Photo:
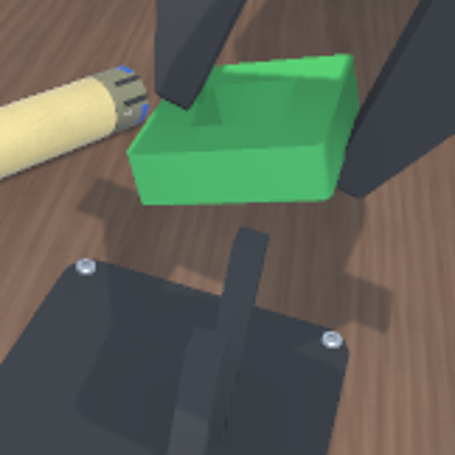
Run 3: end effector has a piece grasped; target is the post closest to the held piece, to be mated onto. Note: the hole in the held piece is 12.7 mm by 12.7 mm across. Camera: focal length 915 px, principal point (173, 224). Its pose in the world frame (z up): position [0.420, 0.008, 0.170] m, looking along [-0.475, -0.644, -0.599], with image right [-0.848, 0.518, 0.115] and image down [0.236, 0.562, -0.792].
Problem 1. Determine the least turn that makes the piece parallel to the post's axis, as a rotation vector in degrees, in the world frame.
[-15, -14, 0]
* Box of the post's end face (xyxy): [185, 325, 230, 360]
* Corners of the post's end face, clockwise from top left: (195, 325), (230, 336), (221, 360), (185, 349)
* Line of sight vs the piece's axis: 62°
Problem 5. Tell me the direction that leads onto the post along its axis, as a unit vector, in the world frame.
[0.00, 0.00, -1.00]
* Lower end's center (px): (254, 153)
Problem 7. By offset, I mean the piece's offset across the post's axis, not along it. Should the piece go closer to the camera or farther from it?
Farther
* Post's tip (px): (208, 343)
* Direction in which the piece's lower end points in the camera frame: [0.22, 0.83, 0.52]
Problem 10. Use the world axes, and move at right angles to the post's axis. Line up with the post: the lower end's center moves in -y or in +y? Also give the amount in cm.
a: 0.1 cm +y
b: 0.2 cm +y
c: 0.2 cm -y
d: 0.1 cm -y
c
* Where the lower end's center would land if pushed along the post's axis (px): (215, 350)
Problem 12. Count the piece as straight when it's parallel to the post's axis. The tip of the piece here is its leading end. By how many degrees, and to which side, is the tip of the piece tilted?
20° to the right
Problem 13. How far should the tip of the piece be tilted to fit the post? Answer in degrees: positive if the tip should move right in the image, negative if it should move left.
-20°
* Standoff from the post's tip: 4.0 cm
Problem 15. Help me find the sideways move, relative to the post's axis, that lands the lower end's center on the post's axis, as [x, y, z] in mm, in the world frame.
[0.1, -2.0, 0.0]
